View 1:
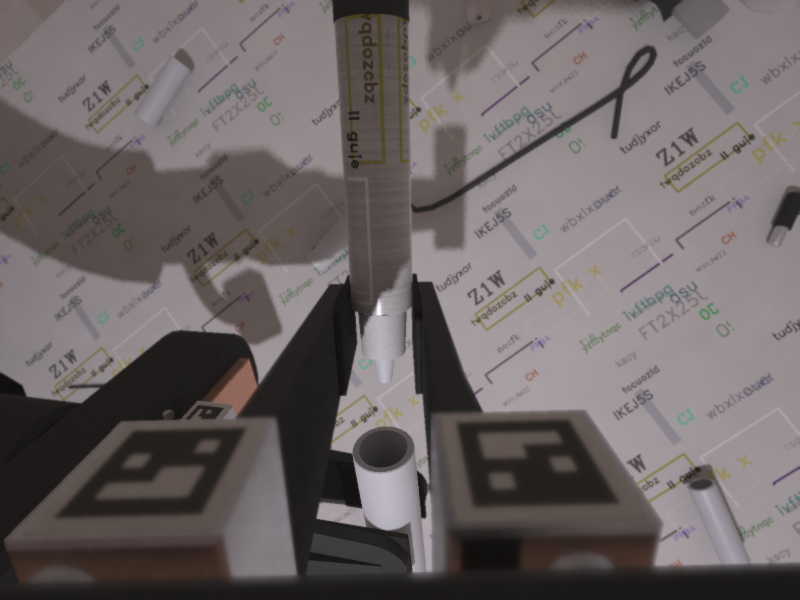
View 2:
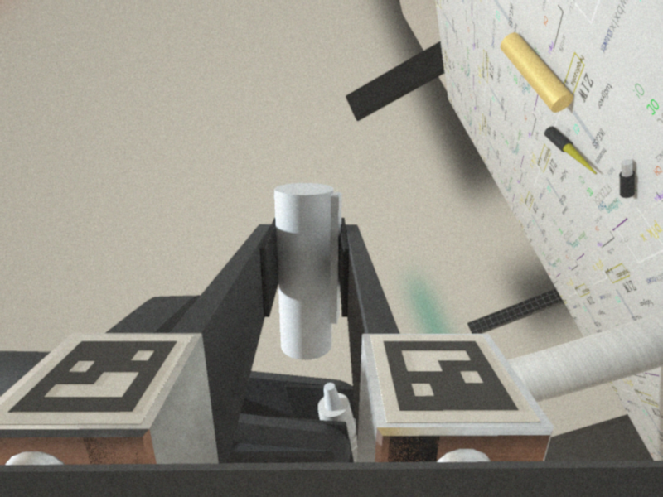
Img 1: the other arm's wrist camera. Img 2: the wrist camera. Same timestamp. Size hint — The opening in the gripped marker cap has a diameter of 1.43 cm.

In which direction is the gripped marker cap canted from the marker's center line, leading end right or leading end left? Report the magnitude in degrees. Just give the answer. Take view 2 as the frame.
Left, 11 degrees

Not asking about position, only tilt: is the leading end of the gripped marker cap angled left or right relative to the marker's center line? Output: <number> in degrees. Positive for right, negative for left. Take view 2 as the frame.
-11

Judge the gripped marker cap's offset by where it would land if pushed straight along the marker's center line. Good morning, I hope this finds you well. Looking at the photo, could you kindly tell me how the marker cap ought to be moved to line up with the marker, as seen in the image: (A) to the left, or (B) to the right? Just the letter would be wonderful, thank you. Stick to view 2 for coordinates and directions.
B

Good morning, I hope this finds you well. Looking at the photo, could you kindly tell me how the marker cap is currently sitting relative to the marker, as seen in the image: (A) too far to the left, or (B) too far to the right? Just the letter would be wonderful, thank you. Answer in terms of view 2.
A

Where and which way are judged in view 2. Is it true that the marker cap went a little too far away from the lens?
Yes
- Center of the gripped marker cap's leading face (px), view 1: (383, 447)
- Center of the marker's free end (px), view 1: (384, 379)
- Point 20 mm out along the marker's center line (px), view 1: (387, 439)
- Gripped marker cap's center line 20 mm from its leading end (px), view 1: (389, 494)
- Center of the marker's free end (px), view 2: (329, 386)
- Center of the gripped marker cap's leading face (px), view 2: (306, 345)
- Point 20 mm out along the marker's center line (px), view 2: (319, 342)
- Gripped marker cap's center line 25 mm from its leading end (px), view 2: (305, 282)
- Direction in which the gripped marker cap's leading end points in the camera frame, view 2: [-0.01, 0.94, 0.35]
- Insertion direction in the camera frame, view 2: [0.17, 0.91, 0.37]
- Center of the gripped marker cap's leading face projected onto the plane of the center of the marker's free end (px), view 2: (317, 388)
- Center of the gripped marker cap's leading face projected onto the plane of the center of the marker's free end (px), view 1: (380, 387)
